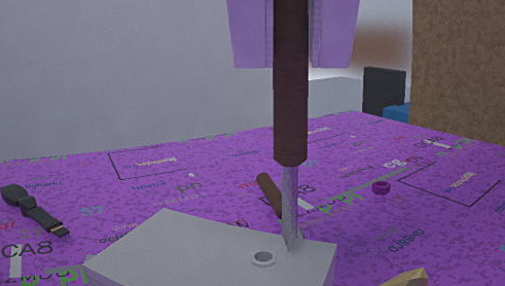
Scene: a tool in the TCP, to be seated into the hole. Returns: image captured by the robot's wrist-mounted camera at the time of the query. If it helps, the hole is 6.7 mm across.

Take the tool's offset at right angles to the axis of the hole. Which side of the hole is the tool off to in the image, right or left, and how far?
Right, 9.4 mm

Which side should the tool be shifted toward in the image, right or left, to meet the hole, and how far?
Left, 9.4 mm

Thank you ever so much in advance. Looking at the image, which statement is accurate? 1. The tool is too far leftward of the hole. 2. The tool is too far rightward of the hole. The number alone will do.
2

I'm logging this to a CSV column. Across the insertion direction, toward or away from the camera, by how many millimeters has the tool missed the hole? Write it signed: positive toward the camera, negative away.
-3.1

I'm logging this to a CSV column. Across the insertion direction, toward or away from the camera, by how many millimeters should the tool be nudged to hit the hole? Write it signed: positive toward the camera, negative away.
3.1
